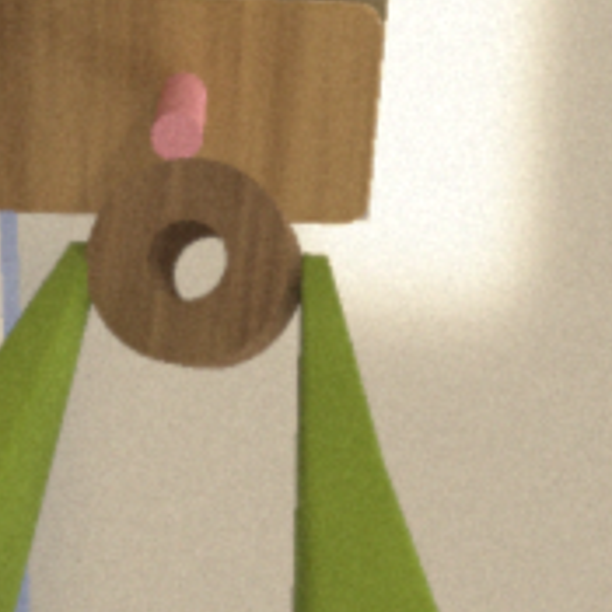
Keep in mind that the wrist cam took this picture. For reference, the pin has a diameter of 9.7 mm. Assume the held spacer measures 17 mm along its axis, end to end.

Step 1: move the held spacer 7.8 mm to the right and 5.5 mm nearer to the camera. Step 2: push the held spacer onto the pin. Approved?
Not yet. That move goes the wrong way. Tilt the held spacer's tail end 13° to the right and 29° further from the camera, pivoting on its leading end. Shift the held spacer 7.8 mm to the left and 5.5 mm nearer to the camera. Then guide it straight on.

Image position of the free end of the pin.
(176, 137)

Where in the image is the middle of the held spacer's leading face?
(210, 274)

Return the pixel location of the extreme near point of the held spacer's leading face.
(230, 183)

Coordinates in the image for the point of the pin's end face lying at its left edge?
(151, 134)

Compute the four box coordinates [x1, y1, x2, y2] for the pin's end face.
[151, 112, 202, 161]

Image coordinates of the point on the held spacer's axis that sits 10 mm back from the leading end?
(197, 265)

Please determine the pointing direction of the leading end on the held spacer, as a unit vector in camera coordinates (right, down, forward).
[0.14, 0.19, 0.97]

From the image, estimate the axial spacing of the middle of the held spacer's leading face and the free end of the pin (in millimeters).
50.9 mm

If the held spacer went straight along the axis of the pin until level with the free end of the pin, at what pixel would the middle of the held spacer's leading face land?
(215, 168)

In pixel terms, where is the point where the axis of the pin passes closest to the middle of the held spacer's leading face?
(161, 235)
